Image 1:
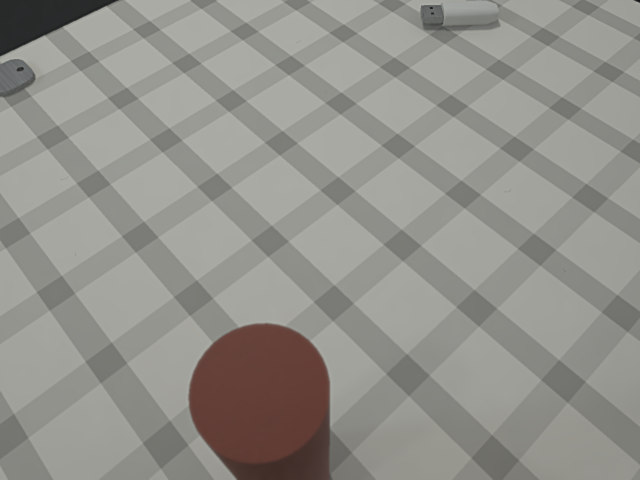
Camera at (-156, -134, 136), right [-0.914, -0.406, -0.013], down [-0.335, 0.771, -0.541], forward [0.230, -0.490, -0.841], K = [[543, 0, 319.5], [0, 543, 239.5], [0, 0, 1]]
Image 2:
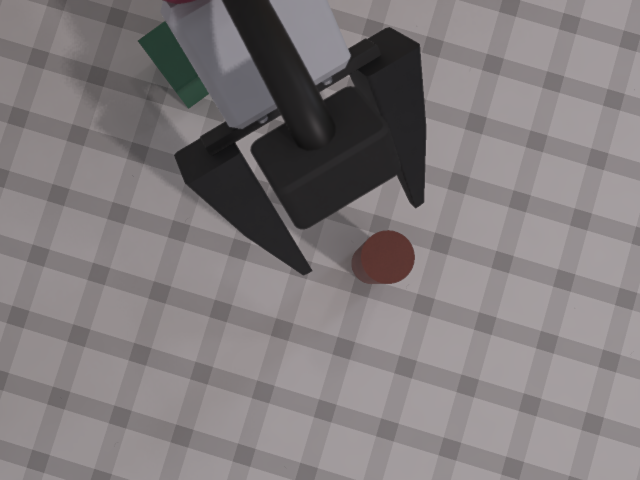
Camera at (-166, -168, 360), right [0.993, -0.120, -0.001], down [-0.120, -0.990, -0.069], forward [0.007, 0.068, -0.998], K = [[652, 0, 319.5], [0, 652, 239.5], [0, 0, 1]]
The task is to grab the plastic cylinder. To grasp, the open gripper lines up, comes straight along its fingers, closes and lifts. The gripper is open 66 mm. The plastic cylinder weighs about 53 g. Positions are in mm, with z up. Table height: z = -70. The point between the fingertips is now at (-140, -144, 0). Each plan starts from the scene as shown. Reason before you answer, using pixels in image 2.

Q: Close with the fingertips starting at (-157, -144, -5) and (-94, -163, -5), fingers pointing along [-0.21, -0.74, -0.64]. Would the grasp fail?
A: Open fingertips: (330, 241) and (446, 260)
Their height above the table: 65 mm
Way in: clear.
The fingers overlap it by 14 mm from their tips.
Width at the pads: 24 mm
Once gripped, the pads press on it about 20° from head-on.
Weight: about 53 g
Center of mass: (378, 260)
The pads can hold that.
Answer: No

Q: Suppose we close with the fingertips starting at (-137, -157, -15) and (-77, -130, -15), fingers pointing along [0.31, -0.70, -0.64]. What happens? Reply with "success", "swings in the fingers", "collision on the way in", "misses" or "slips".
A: Open fingertips: (367, 259) and (464, 200)
Their height above the table: 55 mm
Way in: a finger hits the plastic cylinder at (361, 246).
Answer: collision on the way in

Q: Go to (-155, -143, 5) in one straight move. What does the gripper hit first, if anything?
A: Path of the gripper's tip: (361, 236) to (334, 235)
Height above the table: 70 mm to 75 mm
Nothing is in the way.
Answer: Nothing
